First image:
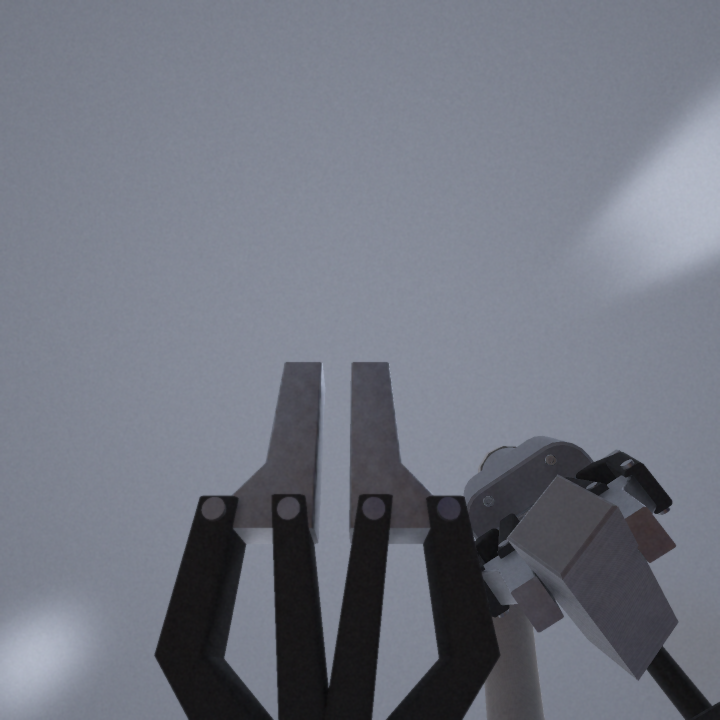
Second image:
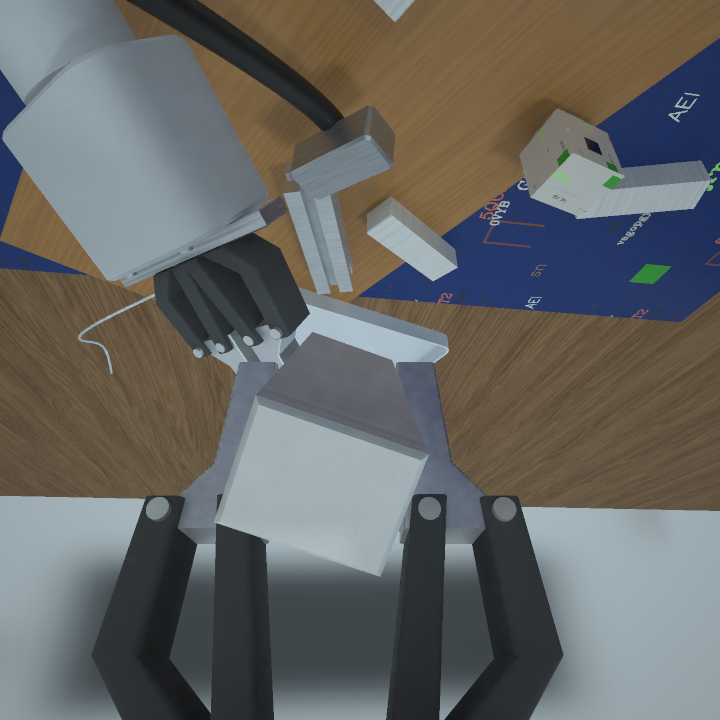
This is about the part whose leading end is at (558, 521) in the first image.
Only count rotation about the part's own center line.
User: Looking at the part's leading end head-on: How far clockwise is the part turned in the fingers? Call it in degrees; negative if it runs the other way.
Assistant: -19.6
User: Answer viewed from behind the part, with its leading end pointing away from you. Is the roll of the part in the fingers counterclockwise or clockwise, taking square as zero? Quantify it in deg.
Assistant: 19.6 degrees clockwise
